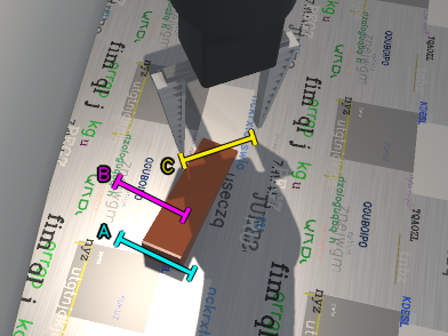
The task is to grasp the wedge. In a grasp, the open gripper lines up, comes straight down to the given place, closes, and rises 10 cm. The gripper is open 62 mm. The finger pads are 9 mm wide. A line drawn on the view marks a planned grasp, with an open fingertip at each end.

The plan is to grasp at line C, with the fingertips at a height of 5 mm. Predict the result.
It slips out as the fingers close.
